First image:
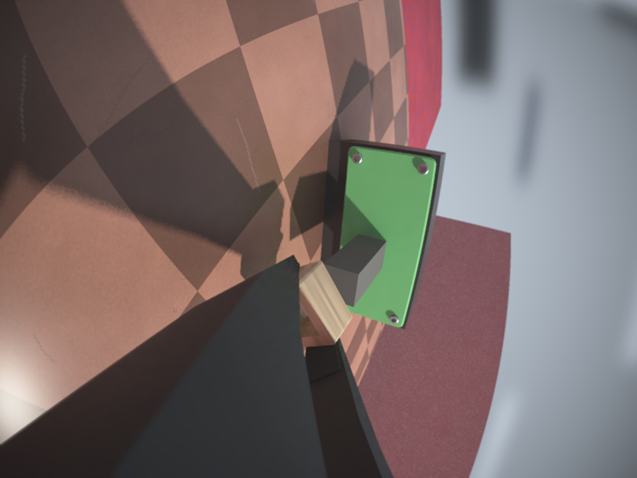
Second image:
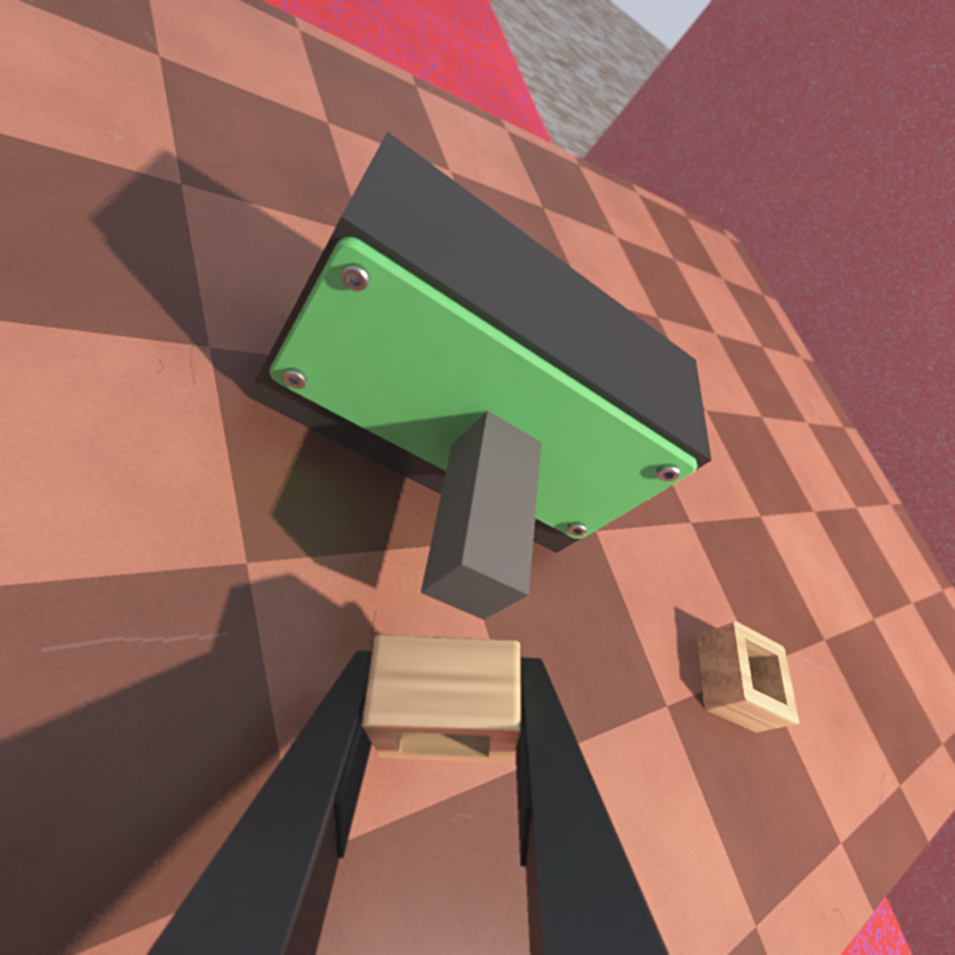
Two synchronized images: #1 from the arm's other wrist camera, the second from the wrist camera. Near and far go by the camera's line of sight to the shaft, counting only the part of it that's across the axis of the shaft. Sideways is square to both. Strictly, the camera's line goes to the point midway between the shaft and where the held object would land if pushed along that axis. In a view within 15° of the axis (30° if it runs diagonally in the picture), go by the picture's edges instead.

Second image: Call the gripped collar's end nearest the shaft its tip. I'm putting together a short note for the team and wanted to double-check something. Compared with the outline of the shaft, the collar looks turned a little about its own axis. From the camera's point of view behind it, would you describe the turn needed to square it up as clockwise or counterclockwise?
Clockwise
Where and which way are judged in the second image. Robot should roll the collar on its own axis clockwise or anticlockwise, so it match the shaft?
clockwise
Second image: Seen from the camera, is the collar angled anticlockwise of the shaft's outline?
Yes
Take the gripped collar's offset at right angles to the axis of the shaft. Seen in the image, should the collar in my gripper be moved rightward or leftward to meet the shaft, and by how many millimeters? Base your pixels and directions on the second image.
Rightward, 2.6 mm
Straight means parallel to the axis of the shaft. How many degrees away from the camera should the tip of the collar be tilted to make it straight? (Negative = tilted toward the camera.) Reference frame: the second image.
3°
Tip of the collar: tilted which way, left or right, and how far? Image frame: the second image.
5° to the left
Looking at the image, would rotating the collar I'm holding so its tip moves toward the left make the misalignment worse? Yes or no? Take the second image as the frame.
Yes
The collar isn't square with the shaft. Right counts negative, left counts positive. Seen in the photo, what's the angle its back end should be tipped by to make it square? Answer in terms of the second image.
5°
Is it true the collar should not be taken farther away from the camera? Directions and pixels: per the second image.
Yes
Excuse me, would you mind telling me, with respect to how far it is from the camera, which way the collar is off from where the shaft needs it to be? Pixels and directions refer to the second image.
Too far from the camera
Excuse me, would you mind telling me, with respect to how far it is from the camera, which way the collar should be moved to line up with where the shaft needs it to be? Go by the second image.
Nearer the camera
